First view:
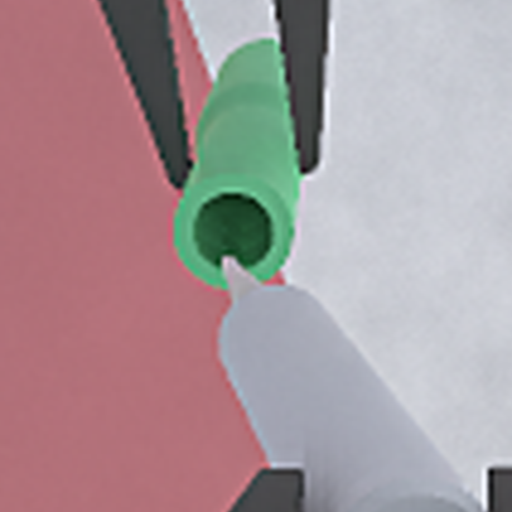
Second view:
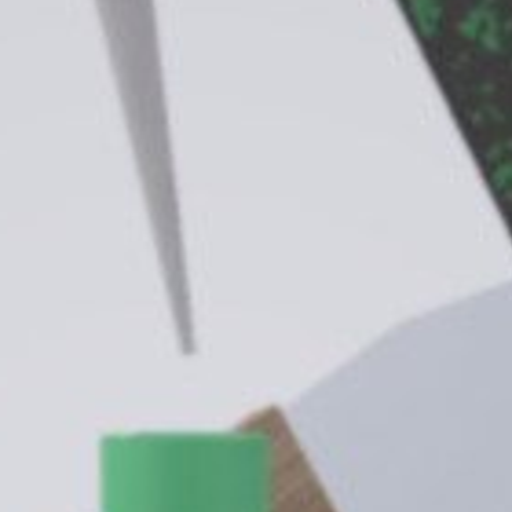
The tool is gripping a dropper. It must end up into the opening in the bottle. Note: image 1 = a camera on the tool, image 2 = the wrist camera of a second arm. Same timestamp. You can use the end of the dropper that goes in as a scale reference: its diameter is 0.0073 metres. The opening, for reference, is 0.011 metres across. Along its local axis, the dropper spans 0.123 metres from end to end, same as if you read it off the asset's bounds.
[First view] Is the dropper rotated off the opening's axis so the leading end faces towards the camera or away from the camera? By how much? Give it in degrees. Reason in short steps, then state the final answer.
Leading end at (227, 261)
50 mm back along its center line: (278, 343)
If it were straight, that would be at (197, 384)
The difference has a component of 56.7 px towards the camera
At about 8.87 px/mm, that's 56.7 / 8.87 = 6.4 mm
Its rear end leans asin(6.4 / 50) = 7° that way, so its leading end points away from the camera
Answer: Away, 7 deg

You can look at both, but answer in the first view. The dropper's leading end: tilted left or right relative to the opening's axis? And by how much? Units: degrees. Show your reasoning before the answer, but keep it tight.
Leading end at (227, 261)
50 mm back along its center line: (278, 343)
If it were straight, that would be at (197, 384)
The difference has a component of 68.5 px right
At about 9.4 px/mm, that's 68.5 / 9.4 = 7.3 mm
Its rear end leans asin(7.3 / 50) = 8° that way, so its leading end points left
Answer: Left, 8 deg
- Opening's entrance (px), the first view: (233, 232)
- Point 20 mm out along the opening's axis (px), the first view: (223, 271)
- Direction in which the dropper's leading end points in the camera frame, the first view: [-0.22, -0.21, 0.95]
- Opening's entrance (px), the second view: (182, 435)
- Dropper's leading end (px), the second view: (189, 355)
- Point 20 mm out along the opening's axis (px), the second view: (182, 222)
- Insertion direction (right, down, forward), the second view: [0.00, 0.99, 0.17]
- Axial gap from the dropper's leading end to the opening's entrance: 7.7 mm
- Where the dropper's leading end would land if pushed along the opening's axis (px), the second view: (189, 434)
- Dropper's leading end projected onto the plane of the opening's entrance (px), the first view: (231, 247)
